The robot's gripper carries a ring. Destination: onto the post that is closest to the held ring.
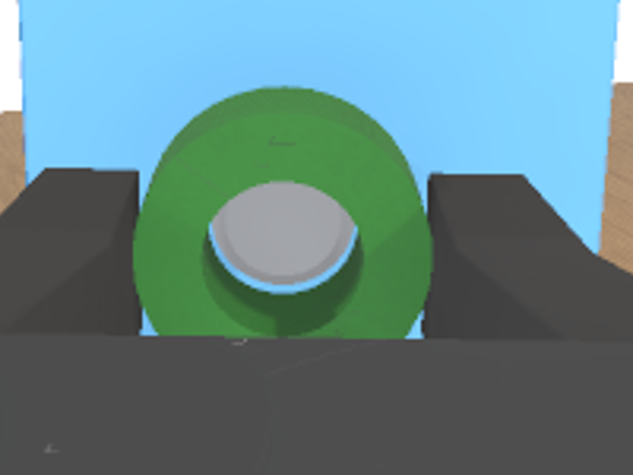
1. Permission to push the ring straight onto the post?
Yes. It's lined up and straight, so guide it straight on.
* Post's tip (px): x=283, y=221
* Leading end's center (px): x=283, y=222
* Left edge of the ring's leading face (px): x=145, y=220
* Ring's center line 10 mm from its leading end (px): x=282, y=250
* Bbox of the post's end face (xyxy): [225, 165, 340, 275]
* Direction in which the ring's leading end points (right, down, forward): [0.00, -0.32, 0.95]
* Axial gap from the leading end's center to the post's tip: 0.5 mm
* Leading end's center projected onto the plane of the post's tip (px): x=283, y=221
